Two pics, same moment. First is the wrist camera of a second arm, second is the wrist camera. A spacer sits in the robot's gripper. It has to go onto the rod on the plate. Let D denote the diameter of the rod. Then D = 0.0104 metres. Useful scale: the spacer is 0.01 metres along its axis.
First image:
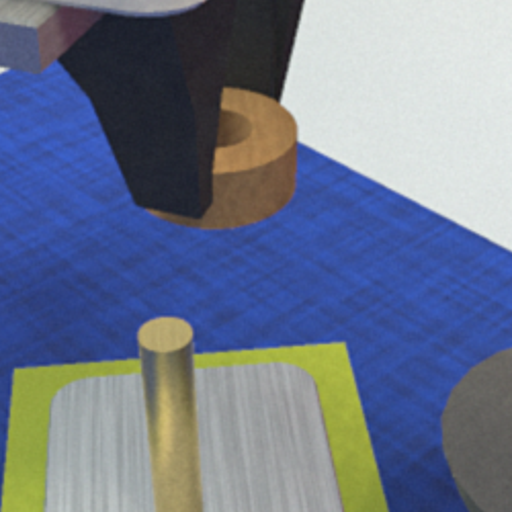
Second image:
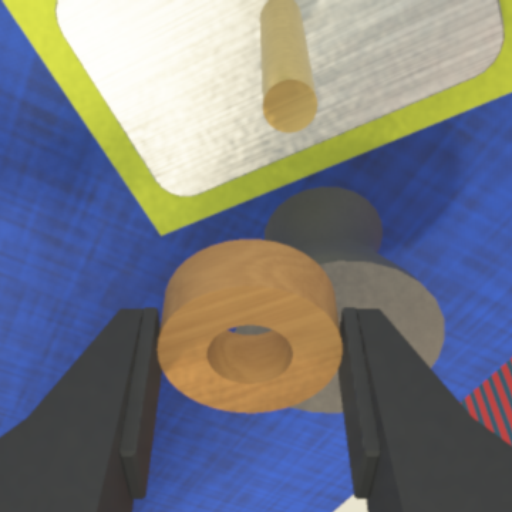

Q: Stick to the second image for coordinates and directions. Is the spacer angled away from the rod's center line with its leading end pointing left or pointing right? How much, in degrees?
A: 0°
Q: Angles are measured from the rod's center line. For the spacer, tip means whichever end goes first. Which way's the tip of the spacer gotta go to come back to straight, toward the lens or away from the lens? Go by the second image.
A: Away
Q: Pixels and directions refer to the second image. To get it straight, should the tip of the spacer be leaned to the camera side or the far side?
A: Lean it 2° to the far side.
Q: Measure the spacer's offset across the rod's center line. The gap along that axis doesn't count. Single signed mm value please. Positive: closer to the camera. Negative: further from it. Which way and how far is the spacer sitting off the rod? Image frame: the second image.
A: -14.0
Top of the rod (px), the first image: [165, 334]
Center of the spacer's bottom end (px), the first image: [213, 183]
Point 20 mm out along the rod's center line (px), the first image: [158, 248]
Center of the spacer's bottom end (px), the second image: [249, 307]
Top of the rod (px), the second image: [290, 106]
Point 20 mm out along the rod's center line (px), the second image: [295, 157]
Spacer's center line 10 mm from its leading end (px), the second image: [249, 353]
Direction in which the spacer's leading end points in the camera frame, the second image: [0.00, -0.70, 0.71]
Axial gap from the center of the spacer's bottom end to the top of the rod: 41.1 mm
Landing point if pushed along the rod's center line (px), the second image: [250, 176]
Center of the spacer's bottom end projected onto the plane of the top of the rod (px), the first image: [222, 374]
